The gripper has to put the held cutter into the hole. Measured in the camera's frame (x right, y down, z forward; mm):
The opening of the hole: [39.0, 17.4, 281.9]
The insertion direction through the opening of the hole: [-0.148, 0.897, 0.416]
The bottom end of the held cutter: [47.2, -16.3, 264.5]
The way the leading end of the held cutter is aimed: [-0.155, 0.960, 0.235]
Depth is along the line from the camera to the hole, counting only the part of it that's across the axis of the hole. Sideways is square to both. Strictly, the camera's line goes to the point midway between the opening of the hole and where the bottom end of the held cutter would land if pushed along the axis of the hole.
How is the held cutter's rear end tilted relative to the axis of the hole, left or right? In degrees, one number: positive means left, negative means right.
2
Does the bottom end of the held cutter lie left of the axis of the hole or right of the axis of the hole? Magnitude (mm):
2.8 mm right
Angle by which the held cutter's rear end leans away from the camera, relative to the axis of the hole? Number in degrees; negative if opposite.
11
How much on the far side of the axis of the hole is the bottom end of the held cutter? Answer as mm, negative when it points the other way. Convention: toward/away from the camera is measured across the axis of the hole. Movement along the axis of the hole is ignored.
-1.0
